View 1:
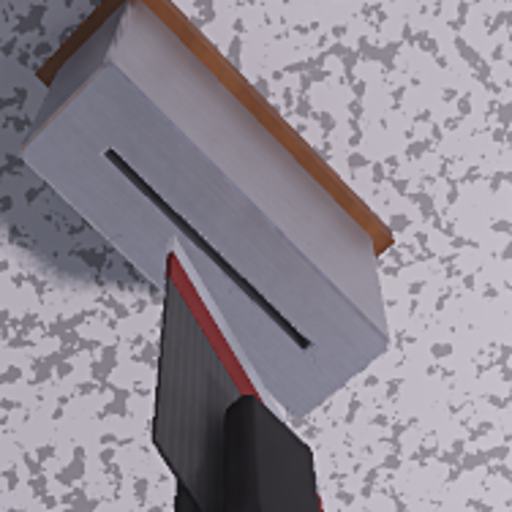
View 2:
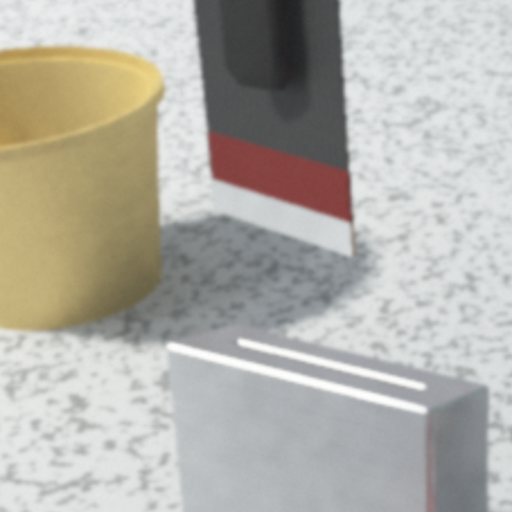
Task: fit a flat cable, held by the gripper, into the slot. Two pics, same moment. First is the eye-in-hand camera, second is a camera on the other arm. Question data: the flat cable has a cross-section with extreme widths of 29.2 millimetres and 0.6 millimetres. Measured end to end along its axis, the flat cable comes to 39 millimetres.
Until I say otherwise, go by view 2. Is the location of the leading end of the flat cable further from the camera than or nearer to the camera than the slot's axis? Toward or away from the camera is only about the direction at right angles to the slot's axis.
further

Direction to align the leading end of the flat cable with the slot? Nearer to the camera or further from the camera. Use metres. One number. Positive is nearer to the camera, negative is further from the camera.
0.005

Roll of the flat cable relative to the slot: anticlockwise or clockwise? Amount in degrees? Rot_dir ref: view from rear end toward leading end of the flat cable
15° clockwise

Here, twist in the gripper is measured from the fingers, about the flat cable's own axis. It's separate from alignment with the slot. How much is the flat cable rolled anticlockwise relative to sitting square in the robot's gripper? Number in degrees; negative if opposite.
-15

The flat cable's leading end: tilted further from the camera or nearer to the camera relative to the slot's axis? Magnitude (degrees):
1° further

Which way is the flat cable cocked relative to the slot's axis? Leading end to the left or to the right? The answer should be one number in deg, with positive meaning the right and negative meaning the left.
1

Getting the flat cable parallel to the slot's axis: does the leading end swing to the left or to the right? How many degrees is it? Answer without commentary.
1° left
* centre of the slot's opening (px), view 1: [210, 253]
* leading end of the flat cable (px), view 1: [247, 363]
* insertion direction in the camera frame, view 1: [0.06, -0.50, 0.87]
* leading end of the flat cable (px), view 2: [282, 232]
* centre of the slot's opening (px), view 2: [325, 363]
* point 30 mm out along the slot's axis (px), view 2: [314, 119]
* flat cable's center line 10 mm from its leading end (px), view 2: [275, 149]
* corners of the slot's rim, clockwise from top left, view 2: [234, 343], [240, 341], [421, 385], [416, 387]
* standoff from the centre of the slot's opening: 0.016 m
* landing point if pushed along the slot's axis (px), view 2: [289, 353]
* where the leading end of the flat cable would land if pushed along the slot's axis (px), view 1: [249, 298]

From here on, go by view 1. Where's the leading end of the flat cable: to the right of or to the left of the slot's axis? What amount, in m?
0.004 m right
